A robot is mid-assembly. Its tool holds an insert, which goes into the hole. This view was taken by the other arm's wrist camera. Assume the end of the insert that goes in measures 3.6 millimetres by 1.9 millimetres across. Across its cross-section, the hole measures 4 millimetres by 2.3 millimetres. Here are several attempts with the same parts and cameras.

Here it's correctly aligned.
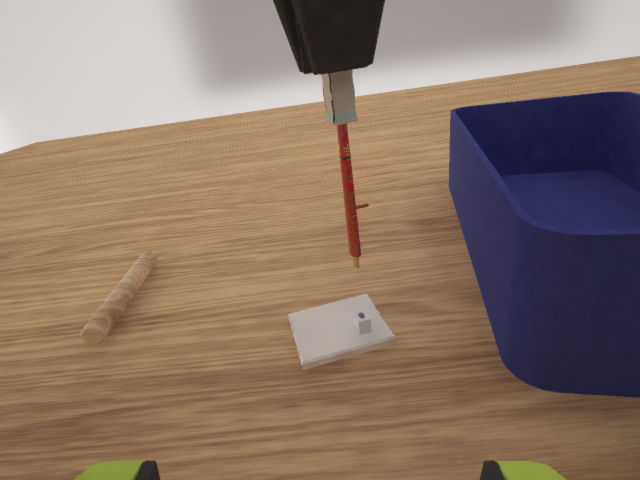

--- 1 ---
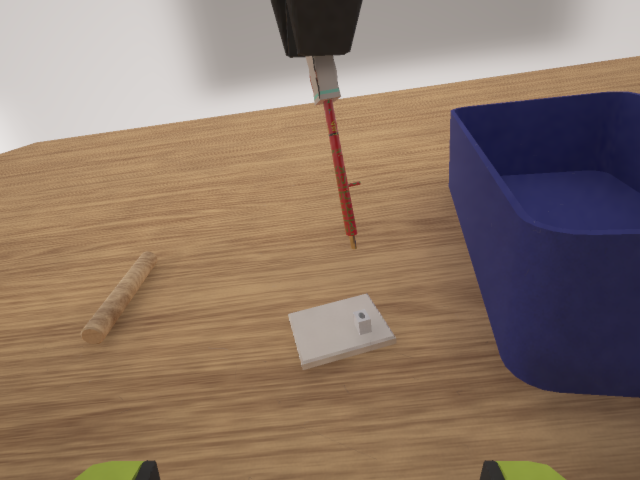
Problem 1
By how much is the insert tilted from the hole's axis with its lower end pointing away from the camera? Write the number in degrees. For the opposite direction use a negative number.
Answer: -14
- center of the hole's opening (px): [361, 315]
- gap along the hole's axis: 27.9 mm

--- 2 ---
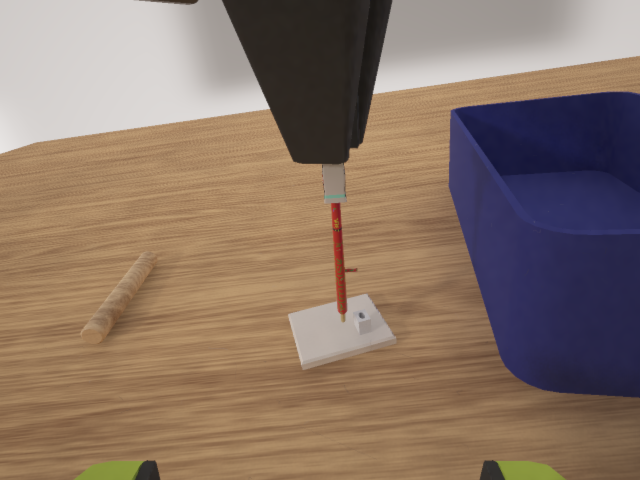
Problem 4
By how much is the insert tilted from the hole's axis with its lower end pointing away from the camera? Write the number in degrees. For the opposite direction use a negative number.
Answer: 1
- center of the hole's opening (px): [361, 315]
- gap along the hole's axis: 0.2 mm

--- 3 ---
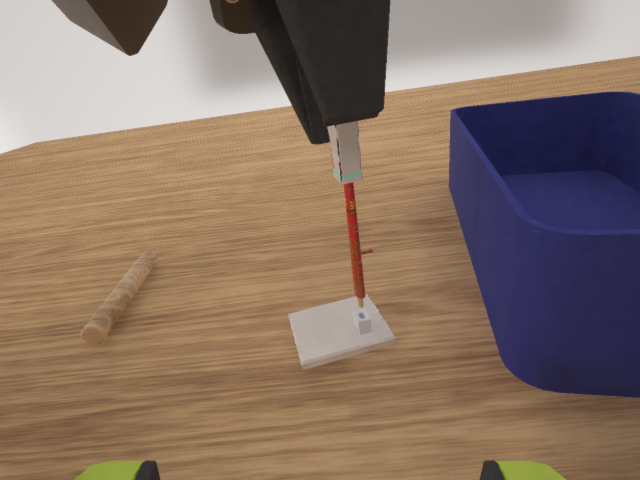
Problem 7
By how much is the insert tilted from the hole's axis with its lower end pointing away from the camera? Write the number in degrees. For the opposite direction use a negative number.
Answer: 0
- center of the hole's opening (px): [361, 315]
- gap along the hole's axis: 4.8 mm

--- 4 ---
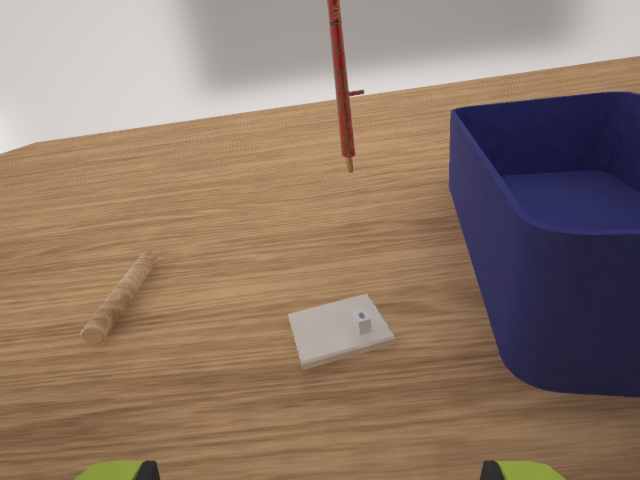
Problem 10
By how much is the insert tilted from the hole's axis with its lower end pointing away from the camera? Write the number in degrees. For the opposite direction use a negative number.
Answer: 0
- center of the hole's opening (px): [361, 315]
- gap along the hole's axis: 56.8 mm

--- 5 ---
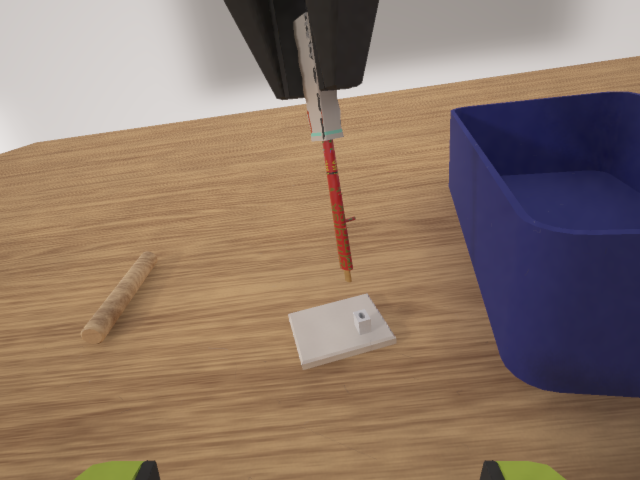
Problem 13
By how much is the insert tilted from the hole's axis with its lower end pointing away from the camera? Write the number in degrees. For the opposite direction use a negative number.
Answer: -8
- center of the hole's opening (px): [361, 315]
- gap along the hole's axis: 16.5 mm

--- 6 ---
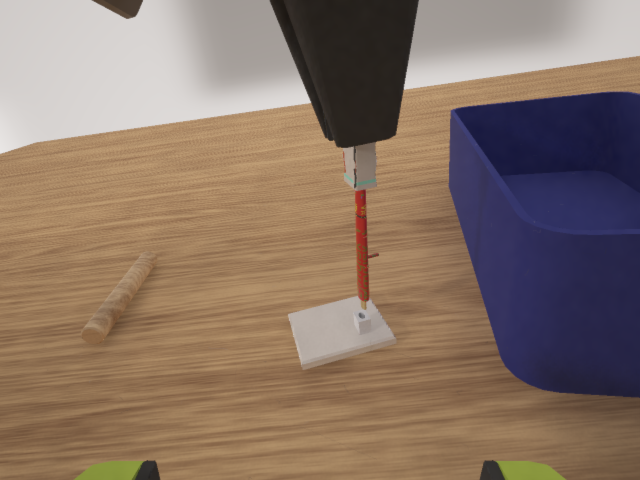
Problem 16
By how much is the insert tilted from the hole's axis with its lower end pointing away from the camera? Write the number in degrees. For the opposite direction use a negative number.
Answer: 4
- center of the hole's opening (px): [361, 315]
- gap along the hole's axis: 4.1 mm

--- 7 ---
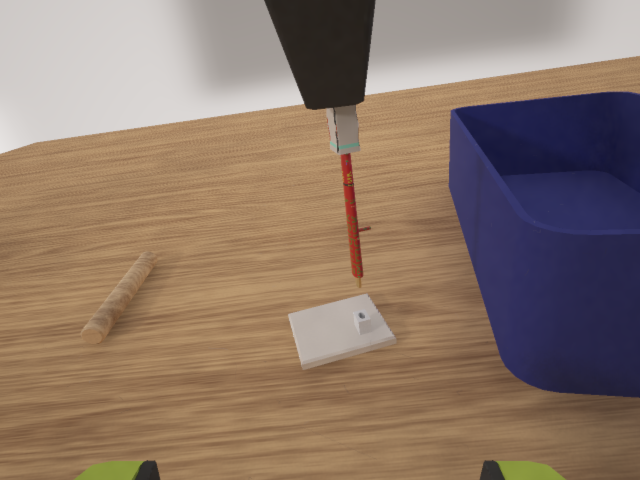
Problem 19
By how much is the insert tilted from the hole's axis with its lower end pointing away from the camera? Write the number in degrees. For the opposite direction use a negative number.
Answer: 0
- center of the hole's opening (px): [361, 315]
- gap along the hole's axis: 13.7 mm
